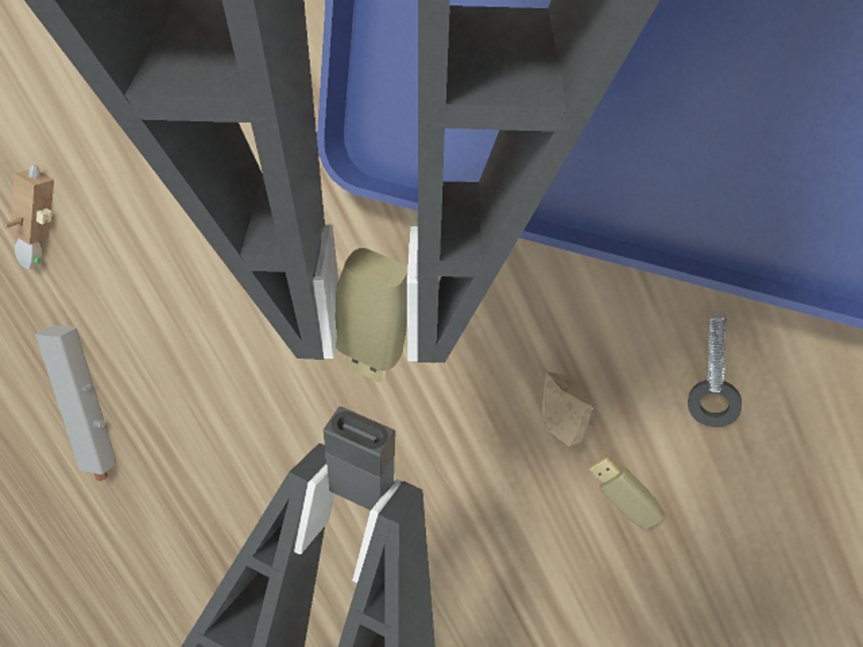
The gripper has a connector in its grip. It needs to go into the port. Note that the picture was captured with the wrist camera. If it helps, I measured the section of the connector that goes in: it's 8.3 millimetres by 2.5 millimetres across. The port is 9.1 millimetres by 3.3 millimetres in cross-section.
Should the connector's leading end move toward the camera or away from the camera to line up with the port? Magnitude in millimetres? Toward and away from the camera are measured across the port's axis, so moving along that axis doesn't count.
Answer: toward, 7.0 mm
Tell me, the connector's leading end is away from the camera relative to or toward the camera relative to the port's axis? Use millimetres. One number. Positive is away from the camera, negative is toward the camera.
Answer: 7.0
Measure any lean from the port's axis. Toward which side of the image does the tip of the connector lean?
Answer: Left
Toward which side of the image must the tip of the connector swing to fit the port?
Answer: Right
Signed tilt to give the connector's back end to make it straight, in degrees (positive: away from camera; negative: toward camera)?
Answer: +2°
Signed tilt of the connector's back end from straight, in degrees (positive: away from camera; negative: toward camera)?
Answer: -2°
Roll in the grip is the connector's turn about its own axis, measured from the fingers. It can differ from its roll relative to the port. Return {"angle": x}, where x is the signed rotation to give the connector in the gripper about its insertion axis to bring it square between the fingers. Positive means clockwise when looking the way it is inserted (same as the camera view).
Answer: {"angle": -23}
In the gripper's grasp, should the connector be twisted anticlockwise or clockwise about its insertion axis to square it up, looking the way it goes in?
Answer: Anticlockwise
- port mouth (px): (359, 429)
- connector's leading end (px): (366, 370)
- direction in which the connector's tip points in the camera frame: [-0.12, 0.62, 0.78]
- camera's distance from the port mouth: 13.6 cm
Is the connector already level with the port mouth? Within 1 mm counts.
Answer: no
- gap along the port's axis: 8.7 mm
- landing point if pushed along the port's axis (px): (366, 398)
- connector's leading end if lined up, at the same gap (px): (358, 403)
